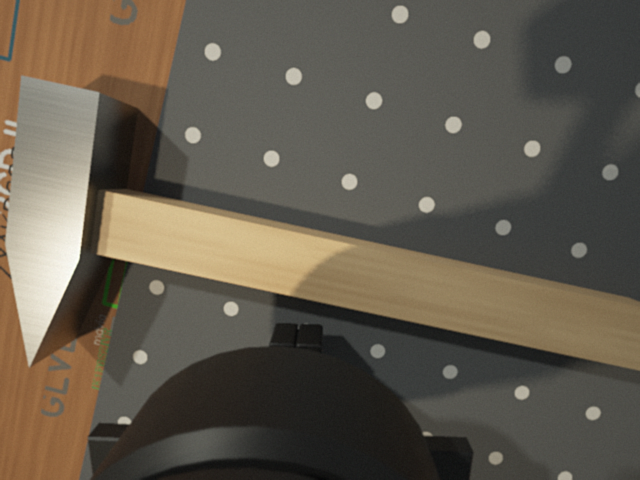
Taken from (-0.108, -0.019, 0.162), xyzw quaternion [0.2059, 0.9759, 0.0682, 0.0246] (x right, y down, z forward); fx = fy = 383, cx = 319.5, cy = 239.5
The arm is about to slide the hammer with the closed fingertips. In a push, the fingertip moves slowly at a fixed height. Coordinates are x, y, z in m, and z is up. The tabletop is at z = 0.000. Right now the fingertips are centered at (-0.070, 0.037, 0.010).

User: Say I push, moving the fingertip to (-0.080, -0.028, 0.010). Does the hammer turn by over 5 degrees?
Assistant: Yes.
